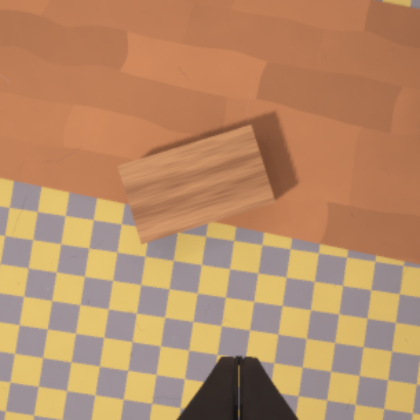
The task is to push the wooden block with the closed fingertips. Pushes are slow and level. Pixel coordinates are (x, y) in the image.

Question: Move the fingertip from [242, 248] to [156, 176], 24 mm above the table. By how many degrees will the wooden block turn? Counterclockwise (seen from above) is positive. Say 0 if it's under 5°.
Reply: -37
